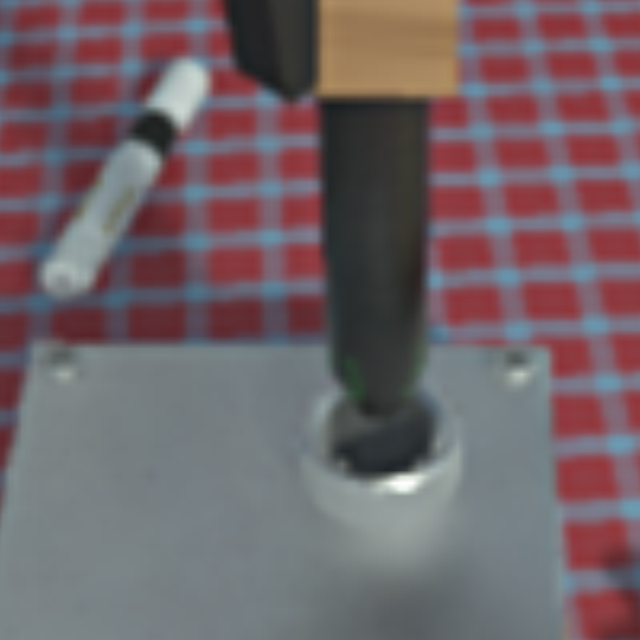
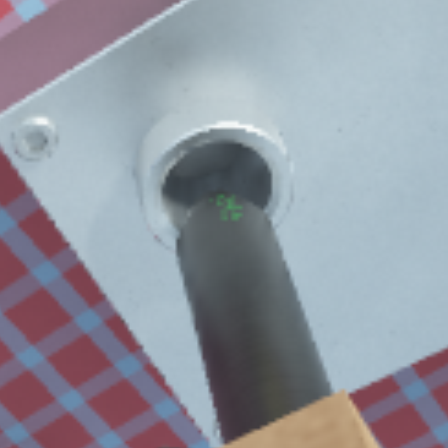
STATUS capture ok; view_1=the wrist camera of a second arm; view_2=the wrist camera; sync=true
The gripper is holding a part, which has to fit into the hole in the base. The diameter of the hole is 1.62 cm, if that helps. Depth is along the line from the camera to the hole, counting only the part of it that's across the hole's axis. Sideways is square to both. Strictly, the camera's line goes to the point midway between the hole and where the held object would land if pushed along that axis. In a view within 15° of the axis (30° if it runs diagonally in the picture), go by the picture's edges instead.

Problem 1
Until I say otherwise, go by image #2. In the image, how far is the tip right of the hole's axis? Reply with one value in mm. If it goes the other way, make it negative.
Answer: -1.0
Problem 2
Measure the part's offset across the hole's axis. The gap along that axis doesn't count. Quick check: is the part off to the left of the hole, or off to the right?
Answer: It's off to the left.
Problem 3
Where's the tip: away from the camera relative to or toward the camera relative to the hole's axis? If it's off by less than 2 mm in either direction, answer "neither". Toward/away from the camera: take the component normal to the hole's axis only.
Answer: neither
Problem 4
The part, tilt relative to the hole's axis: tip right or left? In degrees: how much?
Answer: 0°
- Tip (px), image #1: [378, 399]
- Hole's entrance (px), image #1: [379, 424]
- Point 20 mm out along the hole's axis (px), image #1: [377, 318]
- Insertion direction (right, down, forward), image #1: [0.01, 0.70, 0.72]
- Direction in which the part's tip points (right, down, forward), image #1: [0.01, 0.70, 0.72]
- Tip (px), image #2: [215, 213]
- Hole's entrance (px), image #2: [217, 195]
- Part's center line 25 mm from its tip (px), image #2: [245, 311]
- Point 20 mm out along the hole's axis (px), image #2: [240, 269]
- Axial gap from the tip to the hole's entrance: 3.9 mm
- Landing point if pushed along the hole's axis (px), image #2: [211, 199]
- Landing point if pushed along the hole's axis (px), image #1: [378, 418]
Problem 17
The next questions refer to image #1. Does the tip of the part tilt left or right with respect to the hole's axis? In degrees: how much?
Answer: 0°
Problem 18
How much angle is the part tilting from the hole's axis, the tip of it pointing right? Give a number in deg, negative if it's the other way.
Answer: 0
